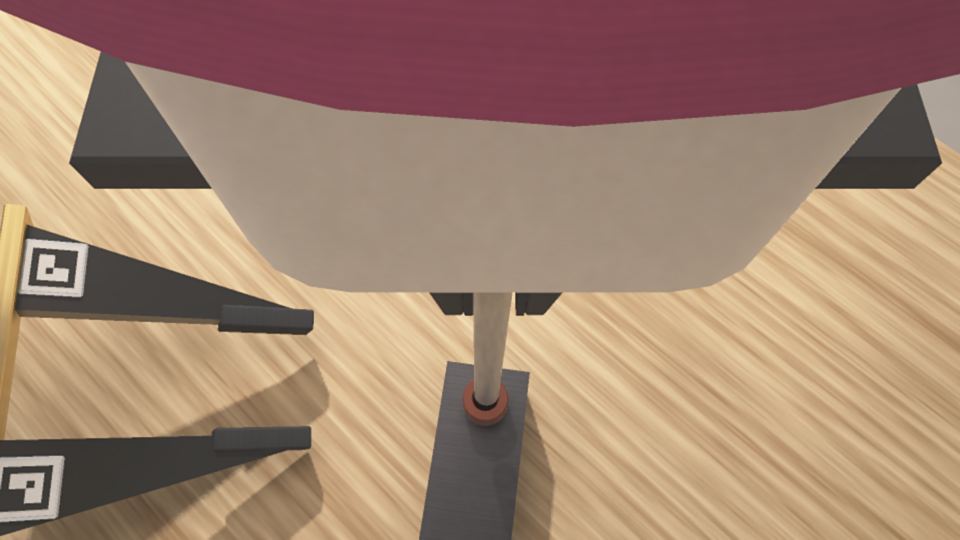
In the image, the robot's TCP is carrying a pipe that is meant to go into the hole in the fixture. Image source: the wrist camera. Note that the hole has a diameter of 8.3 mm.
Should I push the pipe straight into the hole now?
Yes. It's lined up and straight, so slide it straight in.
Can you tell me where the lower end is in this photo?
(486, 393)
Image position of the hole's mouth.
(485, 398)
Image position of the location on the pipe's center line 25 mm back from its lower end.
(487, 373)
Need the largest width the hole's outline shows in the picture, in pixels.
26
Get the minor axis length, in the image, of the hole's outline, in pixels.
26
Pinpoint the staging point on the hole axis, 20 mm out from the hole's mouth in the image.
(486, 382)
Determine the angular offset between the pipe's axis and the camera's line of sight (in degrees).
12.6
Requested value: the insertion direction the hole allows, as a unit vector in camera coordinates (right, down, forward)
[0.00, 0.39, 0.92]
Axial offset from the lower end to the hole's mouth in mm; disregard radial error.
Unclear from nearly end-on: roughly 0 to 15 mm. A look from the side would settle it.
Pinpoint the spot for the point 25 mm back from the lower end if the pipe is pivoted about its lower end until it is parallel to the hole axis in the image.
(487, 372)
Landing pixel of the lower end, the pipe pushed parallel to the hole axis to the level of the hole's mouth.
(486, 398)
